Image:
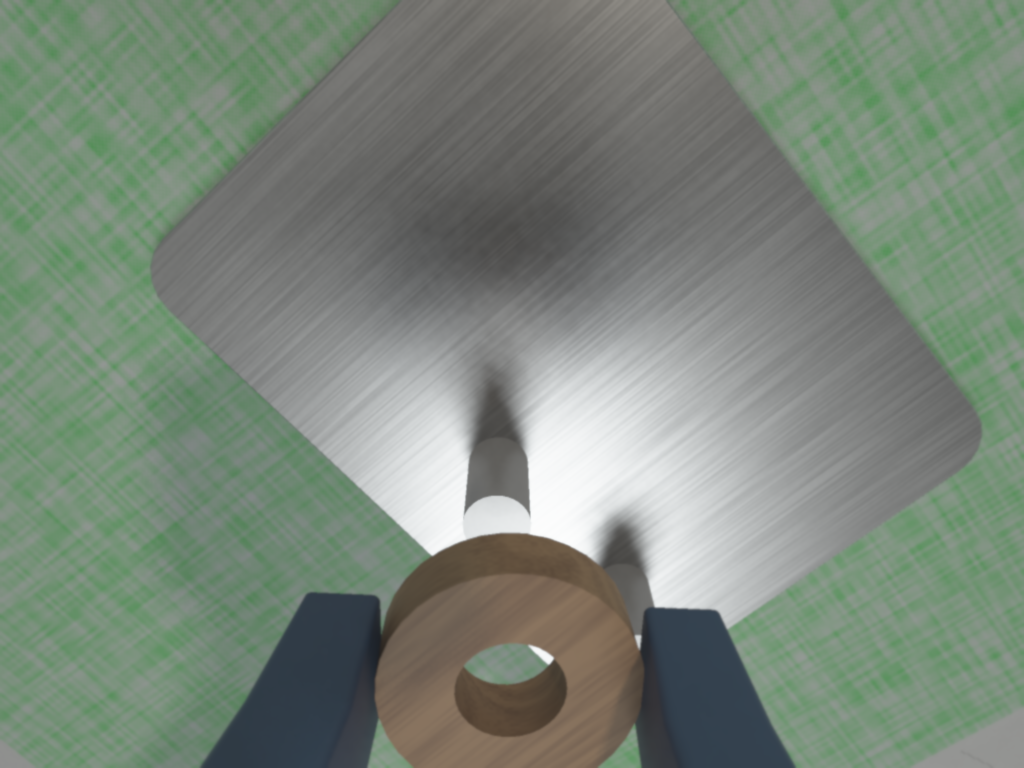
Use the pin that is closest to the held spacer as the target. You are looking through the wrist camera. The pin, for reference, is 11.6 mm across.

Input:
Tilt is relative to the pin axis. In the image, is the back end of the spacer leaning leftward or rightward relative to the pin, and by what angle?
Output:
Rightward, 3°

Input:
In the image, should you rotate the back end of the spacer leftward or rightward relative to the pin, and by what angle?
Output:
Leftward, 3°

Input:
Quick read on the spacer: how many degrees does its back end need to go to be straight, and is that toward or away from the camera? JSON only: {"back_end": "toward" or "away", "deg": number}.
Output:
{"back_end": "away", "deg": 2}

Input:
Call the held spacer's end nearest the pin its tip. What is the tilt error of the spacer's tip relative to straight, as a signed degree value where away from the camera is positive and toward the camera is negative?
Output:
+2°

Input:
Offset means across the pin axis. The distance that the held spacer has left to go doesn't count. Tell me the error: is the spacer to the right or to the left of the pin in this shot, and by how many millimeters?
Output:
To the right, 1.7 millimeters

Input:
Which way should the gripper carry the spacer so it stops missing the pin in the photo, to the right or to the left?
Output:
It should carry it to the left.

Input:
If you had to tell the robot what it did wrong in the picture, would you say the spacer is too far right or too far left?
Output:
I'd say it's too far right.

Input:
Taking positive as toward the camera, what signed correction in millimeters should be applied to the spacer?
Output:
-2.6 mm

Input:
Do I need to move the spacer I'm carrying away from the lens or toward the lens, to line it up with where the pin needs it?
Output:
I need to move it away from the lens.
